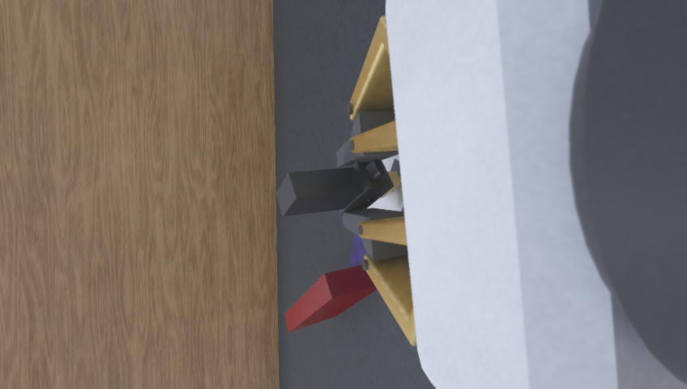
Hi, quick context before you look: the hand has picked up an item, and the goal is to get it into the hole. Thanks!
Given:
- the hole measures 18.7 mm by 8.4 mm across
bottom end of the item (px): [390, 184]
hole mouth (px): [394, 175]
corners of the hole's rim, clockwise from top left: [394, 158], [403, 163], [393, 192], [384, 185]
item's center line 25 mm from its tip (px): [358, 188]
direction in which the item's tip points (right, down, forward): [0.81, -0.09, 0.58]
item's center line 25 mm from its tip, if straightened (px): [357, 184]
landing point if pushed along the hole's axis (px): [392, 184]
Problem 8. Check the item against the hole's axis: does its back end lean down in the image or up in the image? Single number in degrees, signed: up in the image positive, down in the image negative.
-4
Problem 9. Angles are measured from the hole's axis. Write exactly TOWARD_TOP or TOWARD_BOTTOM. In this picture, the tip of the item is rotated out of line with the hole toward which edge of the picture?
TOWARD_TOP
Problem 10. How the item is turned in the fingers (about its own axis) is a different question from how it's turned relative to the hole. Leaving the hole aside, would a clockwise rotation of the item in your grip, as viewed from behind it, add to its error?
No
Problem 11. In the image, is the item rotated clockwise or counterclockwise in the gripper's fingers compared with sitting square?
counterclockwise
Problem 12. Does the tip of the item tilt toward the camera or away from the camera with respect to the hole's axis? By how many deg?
2° away
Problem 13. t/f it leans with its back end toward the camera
true
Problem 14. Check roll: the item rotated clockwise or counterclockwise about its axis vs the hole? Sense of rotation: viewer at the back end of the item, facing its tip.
clockwise
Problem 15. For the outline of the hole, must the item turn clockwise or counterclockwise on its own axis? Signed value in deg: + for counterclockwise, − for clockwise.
33
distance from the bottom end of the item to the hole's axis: 6.0 mm
